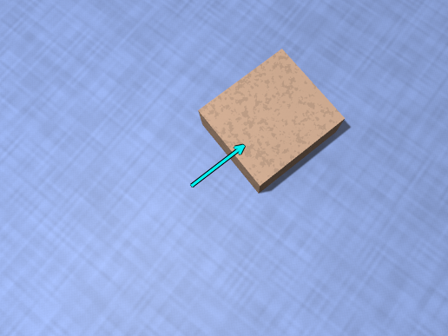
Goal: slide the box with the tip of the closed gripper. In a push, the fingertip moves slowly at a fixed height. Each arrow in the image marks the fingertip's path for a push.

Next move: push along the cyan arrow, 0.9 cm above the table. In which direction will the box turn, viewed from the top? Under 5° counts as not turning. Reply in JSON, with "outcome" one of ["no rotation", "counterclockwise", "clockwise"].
{"outcome": "no rotation"}
